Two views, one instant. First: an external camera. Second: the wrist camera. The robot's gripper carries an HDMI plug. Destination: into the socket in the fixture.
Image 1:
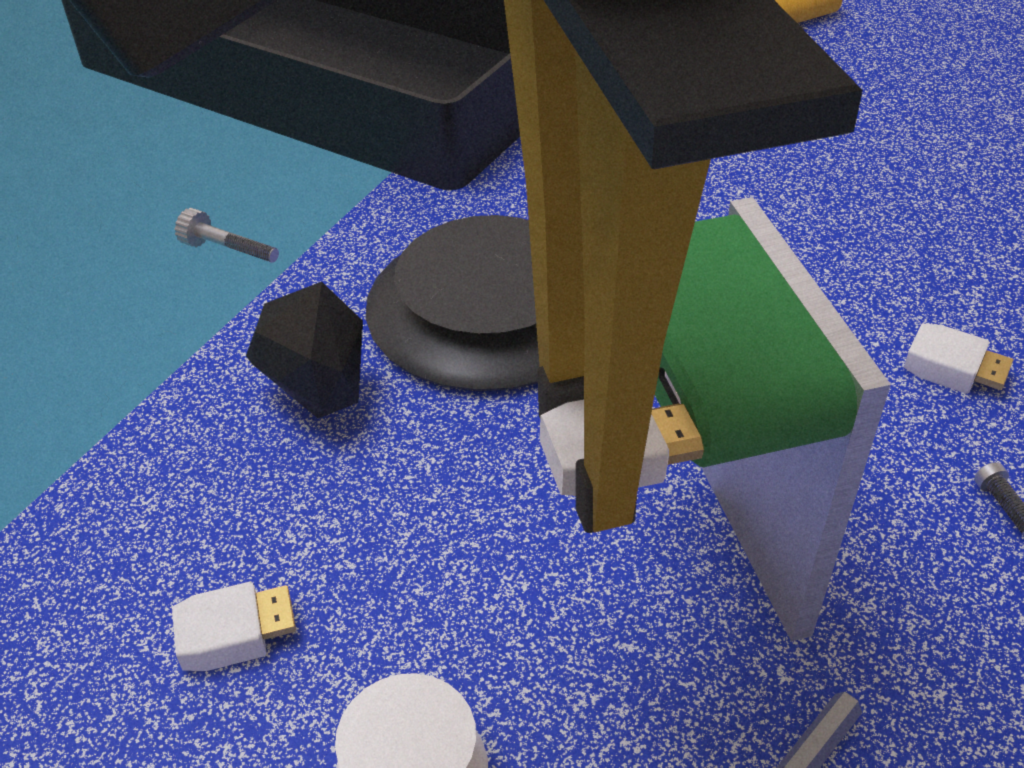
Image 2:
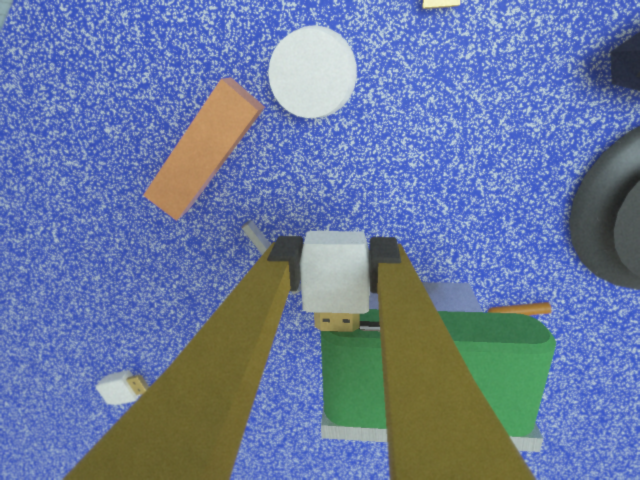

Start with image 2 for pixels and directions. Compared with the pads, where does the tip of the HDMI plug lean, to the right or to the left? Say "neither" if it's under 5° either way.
neither
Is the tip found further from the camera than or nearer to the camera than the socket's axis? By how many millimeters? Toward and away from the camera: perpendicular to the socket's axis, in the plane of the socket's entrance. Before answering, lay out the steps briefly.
Image 2: tip at (336, 327), socket at (378, 326)
Image 1: tip at (691, 427), socket at (670, 390)
Let g be the gap along the axis, d the offset away from image 2's camera, and s the offset to the right in image 2
s ≈ -12.9 mm
In image 2 it looks -1.1 mm out along the axis: 0.8 g + 0.6 d + 0.04 s = -1.1
In image 1 it looks 8.5 mm across the axis (down is positive): 0.68 d - 0.73 s = 8.5
Solving: g = 0.3 mm, d = -1.3 mm
Answer: Nearer, 1.3 mm
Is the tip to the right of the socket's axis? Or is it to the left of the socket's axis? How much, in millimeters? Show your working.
Tip at (336, 327), socket at (378, 326)
Gap along the axis ≈ 0.2 mm
Pushed straight in, it lands at (336, 327)
Its miss has a component of 41.2 px to the left
Scale that way ≈ 3.19 px/mm
Offset = 41.2 / 3.19 = 12.9 mm
Answer: Left, 12.9 mm
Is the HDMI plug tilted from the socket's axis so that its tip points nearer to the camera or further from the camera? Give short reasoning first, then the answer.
Tip at (336, 327)
30 mm back along its center line: (334, 241)
If it were straight, that would be at (335, 240)
The difference has a component of 1.3 px nearer to the camera
At about 1.49 px/mm, that's 1.3 / 1.49 = 0.9 mm
Its tail end leans asin(0.9 / 30) = 2° that way, so its tip points further from the camera
Answer: Further
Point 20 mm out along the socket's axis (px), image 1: (584, 408)
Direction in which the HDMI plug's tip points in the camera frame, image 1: [0.97, -0.17, 0.19]
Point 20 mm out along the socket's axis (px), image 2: (379, 270)
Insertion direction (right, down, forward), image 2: [0.03, 0.91, 0.41]
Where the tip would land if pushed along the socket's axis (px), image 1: (692, 427)
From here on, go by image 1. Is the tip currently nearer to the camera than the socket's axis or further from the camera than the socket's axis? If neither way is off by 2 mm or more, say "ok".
Nearer
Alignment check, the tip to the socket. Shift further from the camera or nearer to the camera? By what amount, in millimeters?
Further, 9.6 mm
